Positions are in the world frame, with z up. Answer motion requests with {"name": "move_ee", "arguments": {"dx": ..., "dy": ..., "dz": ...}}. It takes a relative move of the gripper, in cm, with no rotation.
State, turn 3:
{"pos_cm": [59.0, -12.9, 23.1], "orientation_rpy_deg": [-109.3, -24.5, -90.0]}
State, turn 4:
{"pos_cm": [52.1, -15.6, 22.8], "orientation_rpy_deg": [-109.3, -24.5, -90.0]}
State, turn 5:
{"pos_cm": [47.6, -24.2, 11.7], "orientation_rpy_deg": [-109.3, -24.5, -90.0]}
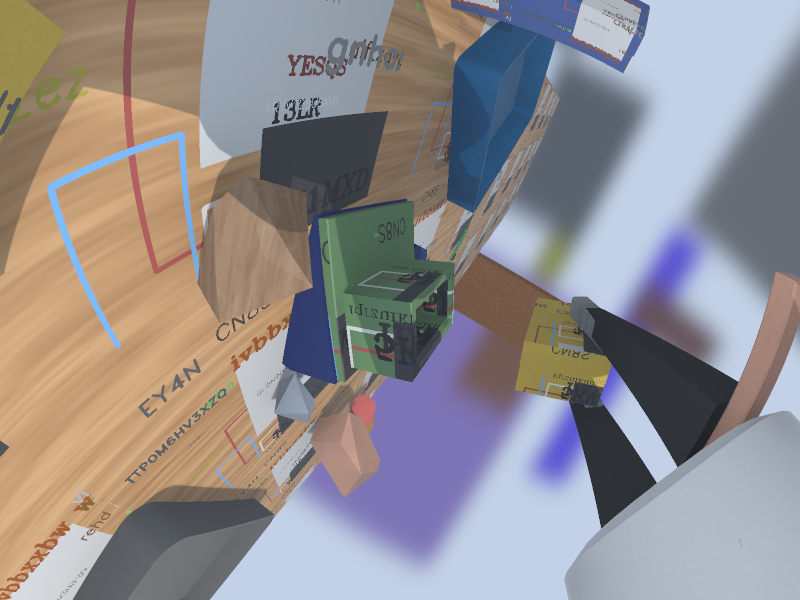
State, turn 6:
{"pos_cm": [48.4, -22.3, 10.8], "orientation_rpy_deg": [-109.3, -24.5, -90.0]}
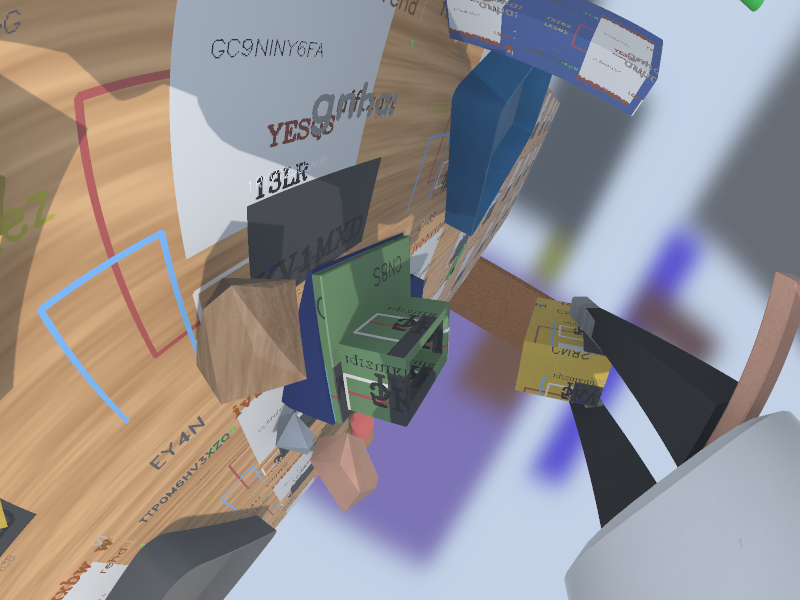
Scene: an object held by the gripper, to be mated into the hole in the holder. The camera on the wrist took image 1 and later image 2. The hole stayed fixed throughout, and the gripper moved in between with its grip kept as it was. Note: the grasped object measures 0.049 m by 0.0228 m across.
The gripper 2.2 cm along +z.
{"name": "move_ee", "arguments": {"dx": 0.0, "dy": 0.0, "dz": 2.2}}
